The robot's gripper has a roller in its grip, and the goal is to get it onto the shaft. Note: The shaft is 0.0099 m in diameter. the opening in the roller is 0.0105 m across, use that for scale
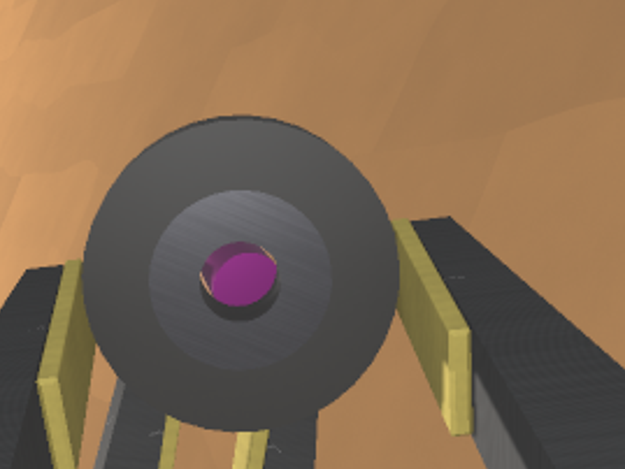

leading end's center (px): [238, 268]
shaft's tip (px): [248, 288]
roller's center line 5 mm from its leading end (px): [239, 275]
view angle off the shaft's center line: 14°
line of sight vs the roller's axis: 11°
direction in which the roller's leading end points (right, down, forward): [0.03, -0.30, 0.95]
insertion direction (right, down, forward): [-0.07, -0.29, 0.95]
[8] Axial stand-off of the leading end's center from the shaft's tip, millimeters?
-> Unclear when looking along the axis: about 0 to 16 mm. A look from the side would settle it.
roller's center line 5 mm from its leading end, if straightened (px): [242, 275]
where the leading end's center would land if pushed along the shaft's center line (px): [236, 265]
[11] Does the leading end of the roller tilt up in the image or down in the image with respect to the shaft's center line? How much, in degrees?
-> up, 1°
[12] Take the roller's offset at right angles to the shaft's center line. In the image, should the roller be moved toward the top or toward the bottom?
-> Bottom
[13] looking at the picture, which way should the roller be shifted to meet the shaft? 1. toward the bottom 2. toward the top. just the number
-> 1
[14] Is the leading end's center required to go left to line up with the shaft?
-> no
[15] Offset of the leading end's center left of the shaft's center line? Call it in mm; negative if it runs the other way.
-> 1.8
